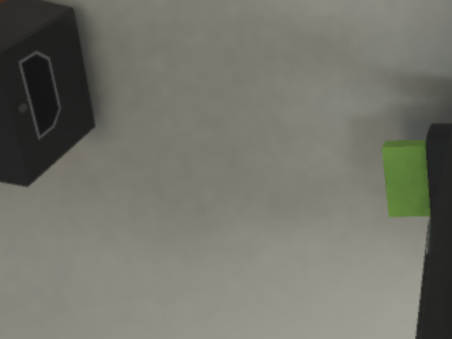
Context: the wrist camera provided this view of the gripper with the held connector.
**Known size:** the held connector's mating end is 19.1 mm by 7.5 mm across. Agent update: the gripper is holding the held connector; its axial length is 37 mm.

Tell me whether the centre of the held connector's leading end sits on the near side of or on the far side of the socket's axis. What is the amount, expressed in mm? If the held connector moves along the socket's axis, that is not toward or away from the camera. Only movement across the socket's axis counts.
1 mm to the far side

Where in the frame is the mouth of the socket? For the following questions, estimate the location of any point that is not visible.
x=42, y=92

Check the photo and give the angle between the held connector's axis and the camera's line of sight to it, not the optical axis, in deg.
78

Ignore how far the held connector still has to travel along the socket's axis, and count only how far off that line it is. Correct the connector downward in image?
No

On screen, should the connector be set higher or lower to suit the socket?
higher

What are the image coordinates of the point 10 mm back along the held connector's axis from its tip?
x=427, y=176

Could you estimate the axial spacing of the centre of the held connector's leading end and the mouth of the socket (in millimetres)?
81

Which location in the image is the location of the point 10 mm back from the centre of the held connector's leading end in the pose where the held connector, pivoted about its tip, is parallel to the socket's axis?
x=426, y=184

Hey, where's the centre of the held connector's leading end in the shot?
x=387, y=176

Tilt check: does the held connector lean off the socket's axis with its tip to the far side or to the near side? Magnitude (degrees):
10 degrees to the far side

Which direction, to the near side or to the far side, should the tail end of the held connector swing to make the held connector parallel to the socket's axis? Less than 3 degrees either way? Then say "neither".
far side

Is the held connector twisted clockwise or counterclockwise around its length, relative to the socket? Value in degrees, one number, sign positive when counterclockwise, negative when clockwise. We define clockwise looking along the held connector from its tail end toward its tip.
-14

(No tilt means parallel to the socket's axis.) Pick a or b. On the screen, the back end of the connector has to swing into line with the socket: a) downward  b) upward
a

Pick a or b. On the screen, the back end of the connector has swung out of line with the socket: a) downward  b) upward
b

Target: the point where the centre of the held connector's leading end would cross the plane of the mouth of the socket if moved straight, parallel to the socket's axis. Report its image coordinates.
x=40, y=107

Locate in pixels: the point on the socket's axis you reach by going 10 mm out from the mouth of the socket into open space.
x=88, y=102
